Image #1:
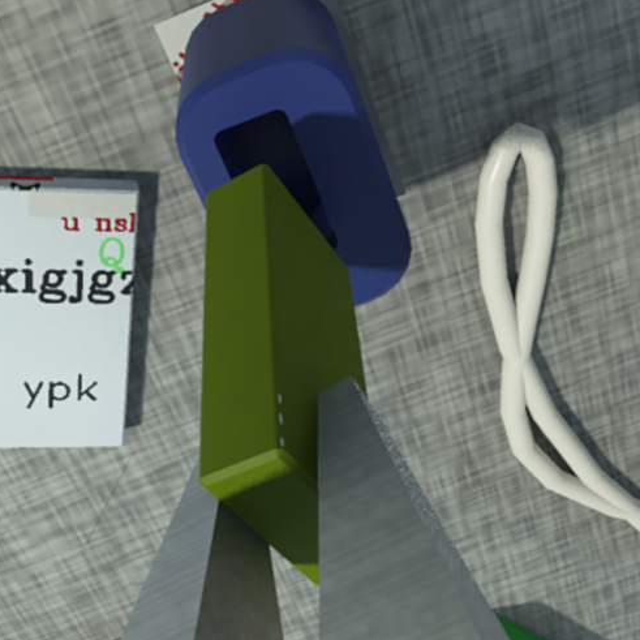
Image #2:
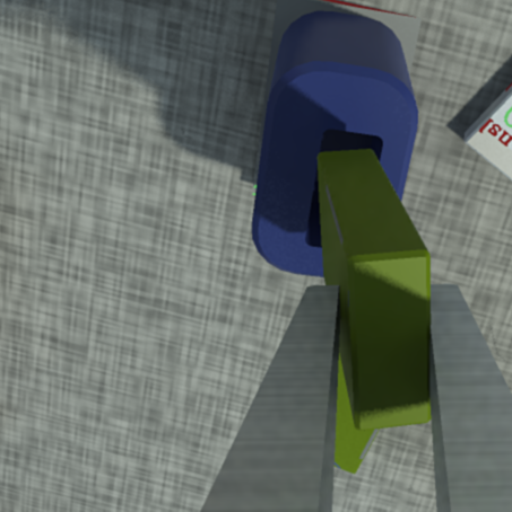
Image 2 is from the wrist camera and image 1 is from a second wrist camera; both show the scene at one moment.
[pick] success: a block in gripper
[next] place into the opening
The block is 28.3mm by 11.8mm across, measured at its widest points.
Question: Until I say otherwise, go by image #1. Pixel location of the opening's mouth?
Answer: (277, 193)
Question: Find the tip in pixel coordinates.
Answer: (279, 232)
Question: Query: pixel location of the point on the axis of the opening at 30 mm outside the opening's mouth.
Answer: (286, 281)
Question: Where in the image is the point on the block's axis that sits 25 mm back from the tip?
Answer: (287, 340)
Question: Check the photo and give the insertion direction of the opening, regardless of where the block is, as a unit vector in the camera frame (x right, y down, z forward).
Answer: [0.03, -0.51, 0.86]
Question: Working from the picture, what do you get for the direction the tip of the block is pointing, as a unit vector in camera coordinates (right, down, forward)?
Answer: [0.02, -0.66, 0.75]
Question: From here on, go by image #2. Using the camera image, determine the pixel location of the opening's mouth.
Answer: (343, 192)
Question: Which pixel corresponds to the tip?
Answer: (347, 214)
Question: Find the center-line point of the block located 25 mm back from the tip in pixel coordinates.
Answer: (363, 260)
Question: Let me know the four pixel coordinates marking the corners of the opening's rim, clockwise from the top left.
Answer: (323, 127), (384, 136), (361, 252), (304, 245)
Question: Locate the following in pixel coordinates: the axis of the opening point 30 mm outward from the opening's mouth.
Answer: (344, 265)
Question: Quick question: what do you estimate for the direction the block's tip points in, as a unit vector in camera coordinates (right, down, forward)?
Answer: [-0.17, -0.29, 0.94]
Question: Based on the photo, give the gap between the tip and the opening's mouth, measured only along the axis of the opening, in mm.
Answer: 12
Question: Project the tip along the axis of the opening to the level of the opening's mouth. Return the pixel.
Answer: (347, 188)
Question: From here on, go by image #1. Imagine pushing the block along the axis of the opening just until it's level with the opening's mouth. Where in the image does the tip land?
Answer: (276, 200)
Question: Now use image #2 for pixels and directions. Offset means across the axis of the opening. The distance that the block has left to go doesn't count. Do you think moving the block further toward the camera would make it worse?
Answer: Yes
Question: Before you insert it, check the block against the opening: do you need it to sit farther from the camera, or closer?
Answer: Farther
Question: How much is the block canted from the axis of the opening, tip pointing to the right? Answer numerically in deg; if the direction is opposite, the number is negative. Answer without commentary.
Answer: -5.8
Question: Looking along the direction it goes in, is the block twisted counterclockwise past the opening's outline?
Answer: Yes.
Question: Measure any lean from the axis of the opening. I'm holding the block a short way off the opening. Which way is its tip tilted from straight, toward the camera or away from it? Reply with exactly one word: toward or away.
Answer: away
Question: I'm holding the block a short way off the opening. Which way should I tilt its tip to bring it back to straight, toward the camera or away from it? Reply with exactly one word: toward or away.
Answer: toward
